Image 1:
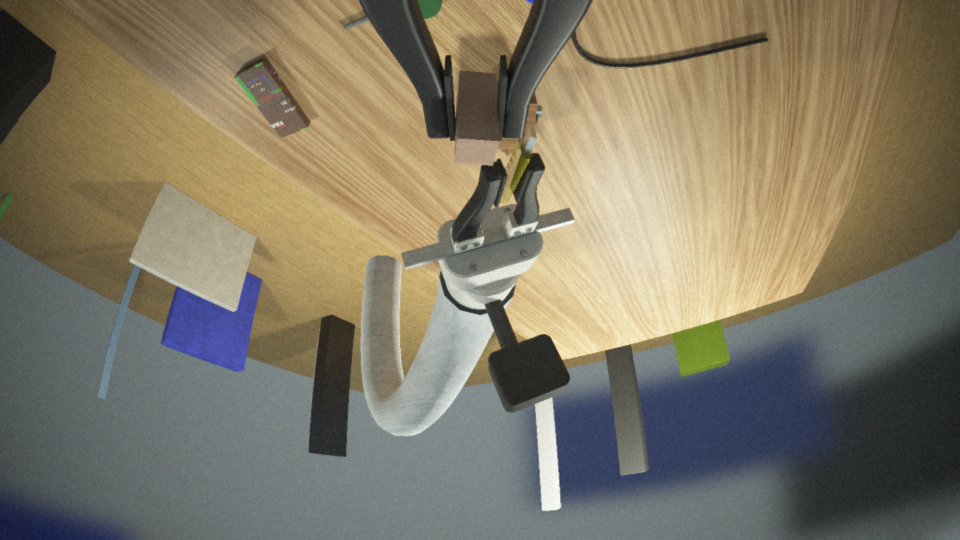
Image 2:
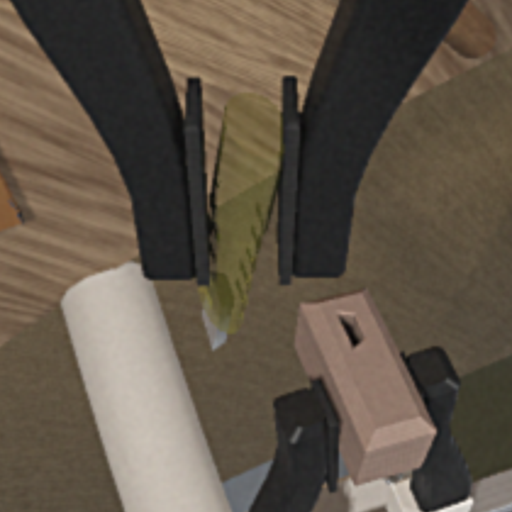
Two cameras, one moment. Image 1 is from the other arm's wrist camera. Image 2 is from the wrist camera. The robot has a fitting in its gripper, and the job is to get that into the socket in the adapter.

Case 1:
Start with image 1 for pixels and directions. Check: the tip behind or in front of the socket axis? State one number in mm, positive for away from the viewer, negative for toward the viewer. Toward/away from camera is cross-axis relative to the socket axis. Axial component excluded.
7.6
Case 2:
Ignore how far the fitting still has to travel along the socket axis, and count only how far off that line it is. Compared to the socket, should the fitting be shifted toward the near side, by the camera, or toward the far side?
Toward the near side, 7.6 mm.
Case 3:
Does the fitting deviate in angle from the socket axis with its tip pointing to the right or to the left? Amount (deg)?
right, 5°
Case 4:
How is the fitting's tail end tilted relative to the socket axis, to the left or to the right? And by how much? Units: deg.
left, 5°
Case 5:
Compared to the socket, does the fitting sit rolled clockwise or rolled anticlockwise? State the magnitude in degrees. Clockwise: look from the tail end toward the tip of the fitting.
clockwise, 3°
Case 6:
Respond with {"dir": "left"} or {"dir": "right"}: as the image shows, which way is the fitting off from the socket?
{"dir": "right"}
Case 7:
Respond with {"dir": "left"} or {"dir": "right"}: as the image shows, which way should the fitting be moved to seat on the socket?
{"dir": "left"}
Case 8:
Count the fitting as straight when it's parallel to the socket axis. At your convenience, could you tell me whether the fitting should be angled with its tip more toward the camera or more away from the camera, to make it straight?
Toward
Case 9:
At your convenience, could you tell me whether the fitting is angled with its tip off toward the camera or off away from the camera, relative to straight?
Away
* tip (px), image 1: [533, 132]
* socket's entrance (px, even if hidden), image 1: [473, 119]
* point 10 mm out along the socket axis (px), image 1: [470, 135]
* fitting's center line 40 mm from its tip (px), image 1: [505, 186]
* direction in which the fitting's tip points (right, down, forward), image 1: [0.21, -0.35, -0.91]
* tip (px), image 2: [214, 332]
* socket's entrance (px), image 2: [352, 327]
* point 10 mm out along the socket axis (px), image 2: [360, 293]
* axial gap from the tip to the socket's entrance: 6.9 mm
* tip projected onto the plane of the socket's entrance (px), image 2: [214, 355]
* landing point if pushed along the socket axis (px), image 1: [537, 121]
